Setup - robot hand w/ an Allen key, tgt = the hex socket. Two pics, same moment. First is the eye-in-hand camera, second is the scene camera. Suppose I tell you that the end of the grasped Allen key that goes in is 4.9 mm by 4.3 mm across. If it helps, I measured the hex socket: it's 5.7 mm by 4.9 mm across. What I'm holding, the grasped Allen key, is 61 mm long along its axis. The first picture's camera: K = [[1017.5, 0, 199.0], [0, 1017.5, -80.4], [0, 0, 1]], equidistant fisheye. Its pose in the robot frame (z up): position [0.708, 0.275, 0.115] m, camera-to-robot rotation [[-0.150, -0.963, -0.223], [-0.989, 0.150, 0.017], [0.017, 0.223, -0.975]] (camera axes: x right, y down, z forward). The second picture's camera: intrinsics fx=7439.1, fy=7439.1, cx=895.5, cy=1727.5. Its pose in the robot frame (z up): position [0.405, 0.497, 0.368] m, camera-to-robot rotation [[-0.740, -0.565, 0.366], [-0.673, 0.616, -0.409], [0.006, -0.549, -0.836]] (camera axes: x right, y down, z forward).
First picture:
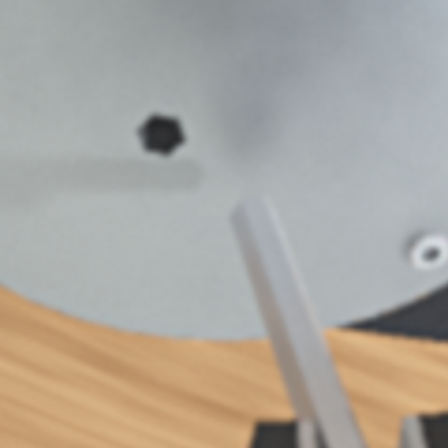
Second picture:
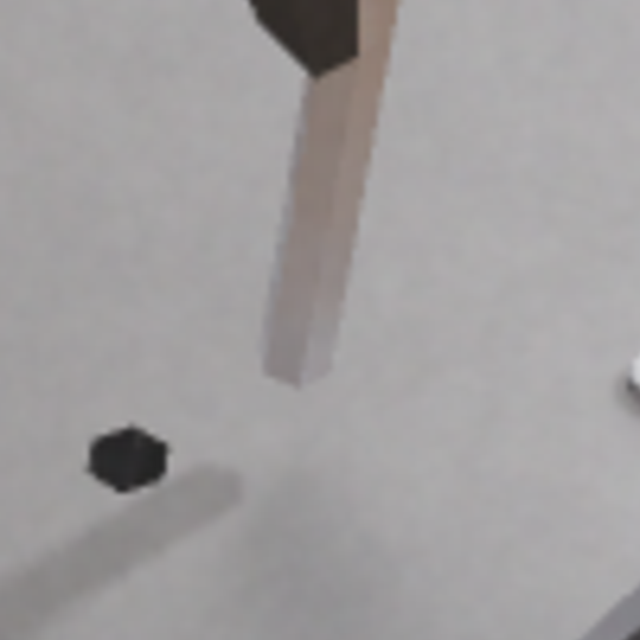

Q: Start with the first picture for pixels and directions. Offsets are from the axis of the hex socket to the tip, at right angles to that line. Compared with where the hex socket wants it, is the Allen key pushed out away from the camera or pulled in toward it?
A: Pushed out
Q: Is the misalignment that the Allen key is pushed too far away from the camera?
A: Yes
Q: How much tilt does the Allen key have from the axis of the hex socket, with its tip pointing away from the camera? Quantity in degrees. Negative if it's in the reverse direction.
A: -2.7
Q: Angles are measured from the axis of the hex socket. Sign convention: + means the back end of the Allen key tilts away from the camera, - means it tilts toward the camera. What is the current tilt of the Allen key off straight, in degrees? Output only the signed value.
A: +2.7
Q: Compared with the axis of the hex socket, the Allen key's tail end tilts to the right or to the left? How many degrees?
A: 9.2 deg right
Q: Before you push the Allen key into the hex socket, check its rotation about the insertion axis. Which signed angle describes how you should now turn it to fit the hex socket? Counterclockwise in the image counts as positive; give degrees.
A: -13.8°
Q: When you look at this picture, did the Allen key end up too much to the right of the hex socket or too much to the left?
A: right
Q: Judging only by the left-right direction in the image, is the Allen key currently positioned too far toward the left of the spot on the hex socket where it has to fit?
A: No
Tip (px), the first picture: (251, 212)
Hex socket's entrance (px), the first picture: (161, 135)
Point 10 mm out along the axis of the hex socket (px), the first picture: (157, 182)
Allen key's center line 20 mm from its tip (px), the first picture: (297, 339)
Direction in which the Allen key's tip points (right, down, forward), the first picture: [-0.16, -0.33, 0.93]
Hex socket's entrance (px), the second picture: (127, 459)
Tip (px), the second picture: (294, 363)
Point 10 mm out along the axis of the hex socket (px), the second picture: (119, 357)
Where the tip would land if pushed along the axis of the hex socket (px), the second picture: (298, 439)
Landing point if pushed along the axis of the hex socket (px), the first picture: (248, 175)
